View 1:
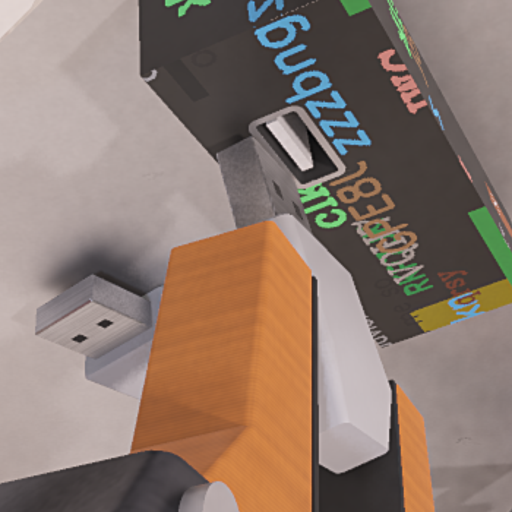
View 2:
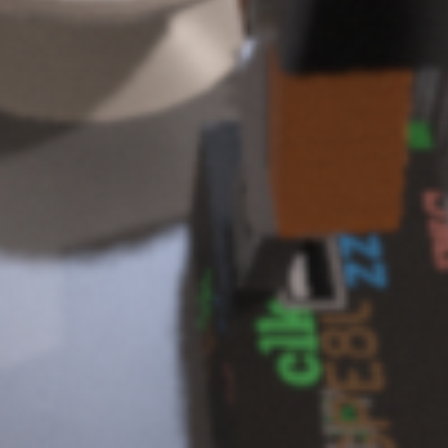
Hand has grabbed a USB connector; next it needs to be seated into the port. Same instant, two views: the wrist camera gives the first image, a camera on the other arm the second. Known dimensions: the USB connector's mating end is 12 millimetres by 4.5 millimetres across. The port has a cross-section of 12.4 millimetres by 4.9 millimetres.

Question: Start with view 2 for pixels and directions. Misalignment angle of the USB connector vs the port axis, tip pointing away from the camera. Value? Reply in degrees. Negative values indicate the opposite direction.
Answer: 5

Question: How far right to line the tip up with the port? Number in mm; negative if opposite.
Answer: 5.0

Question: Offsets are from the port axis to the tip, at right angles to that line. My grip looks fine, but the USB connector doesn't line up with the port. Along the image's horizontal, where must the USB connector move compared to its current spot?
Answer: To the right of it.

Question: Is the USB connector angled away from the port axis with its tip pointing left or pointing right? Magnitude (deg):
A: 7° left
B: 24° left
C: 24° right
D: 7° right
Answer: A
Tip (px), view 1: x=256, y=167
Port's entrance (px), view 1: x=298, y=149
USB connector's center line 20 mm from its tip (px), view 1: x=305, y=329
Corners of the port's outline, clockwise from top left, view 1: x=254, y=126, x=295, y=109, x=339, y=170, x=301, y=185
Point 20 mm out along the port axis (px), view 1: x=324, y=307
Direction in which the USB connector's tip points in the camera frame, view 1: [-0.28, -0.72, 0.64]
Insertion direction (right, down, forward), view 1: [-0.14, -0.70, 0.70]
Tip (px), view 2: x=256, y=243
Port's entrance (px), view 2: x=305, y=256
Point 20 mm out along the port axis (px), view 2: x=335, y=103
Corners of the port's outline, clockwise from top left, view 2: x=274, y=211, x=322, y=211, x=337, y=303, x=287, y=303
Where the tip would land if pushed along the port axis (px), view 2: x=254, y=250
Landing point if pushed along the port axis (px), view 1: x=256, y=161

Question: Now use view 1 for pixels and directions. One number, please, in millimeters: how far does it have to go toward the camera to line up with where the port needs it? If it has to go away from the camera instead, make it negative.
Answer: +1.0 mm

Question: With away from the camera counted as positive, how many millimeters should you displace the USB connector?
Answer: -1.0 mm

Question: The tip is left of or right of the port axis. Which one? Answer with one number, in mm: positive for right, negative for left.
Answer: -4.9
